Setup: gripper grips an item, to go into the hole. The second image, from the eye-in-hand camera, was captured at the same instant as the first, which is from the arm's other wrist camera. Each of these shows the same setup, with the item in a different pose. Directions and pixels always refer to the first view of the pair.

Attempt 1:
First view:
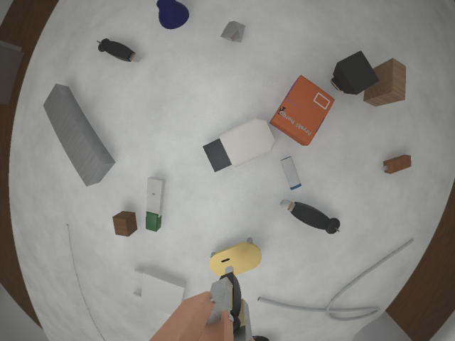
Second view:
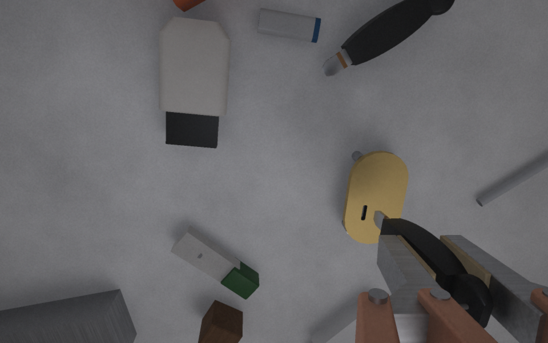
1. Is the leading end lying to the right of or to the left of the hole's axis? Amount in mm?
Right, 3.9 mm
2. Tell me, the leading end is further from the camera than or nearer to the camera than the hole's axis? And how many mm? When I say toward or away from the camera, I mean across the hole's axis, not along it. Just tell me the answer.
Nearer, 2.3 mm
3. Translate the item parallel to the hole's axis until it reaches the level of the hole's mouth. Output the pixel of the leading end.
(230, 258)

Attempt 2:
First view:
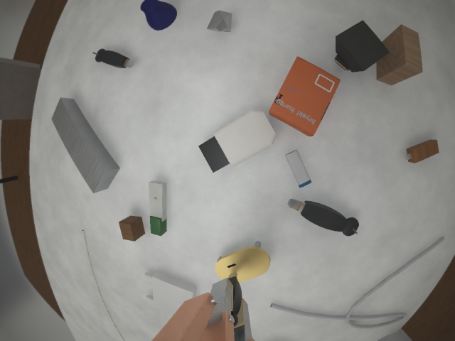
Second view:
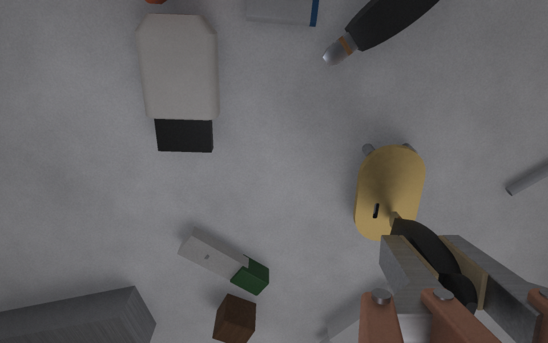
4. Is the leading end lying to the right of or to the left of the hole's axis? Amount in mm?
Right, 3.4 mm
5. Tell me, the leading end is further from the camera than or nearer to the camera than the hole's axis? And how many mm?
Further, 6.5 mm
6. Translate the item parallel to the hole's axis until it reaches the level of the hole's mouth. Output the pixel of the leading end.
(233, 272)
